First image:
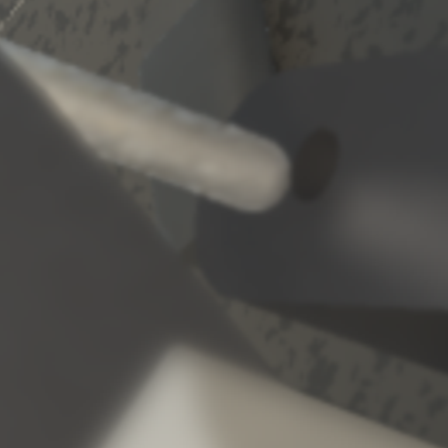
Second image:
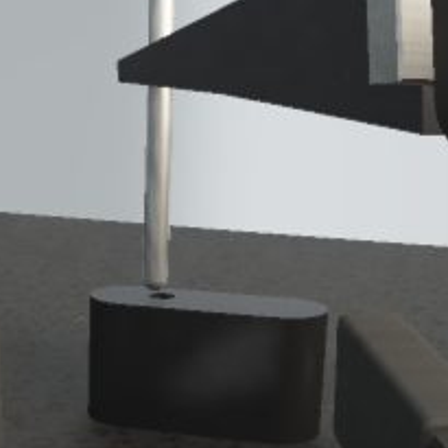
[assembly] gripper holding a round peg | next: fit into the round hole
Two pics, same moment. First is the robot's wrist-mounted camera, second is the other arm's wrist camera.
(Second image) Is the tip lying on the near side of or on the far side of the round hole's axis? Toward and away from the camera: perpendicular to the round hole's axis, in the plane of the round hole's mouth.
Near side
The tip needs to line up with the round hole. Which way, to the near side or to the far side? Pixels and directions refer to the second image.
Far side
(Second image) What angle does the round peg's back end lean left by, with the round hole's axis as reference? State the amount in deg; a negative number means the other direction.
0
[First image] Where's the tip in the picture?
[282, 184]
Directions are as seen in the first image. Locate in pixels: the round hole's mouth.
[314, 164]
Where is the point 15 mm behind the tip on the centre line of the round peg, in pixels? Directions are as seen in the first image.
[132, 128]
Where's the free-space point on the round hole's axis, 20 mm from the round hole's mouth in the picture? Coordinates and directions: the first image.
[113, 88]
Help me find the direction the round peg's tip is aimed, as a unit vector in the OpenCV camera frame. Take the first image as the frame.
[0.90, 0.34, 0.26]
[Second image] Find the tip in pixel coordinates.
[154, 290]
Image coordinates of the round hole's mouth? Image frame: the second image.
[161, 296]
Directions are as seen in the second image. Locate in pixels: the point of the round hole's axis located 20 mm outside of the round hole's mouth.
[164, 217]
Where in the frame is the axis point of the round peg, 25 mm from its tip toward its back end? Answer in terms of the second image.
[157, 190]
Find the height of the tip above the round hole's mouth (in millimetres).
2 mm
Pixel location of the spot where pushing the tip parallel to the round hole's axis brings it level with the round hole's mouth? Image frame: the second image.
[154, 297]
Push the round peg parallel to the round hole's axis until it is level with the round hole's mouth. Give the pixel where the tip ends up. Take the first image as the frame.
[299, 191]
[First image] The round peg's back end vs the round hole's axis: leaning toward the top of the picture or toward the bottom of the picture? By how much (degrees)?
0°
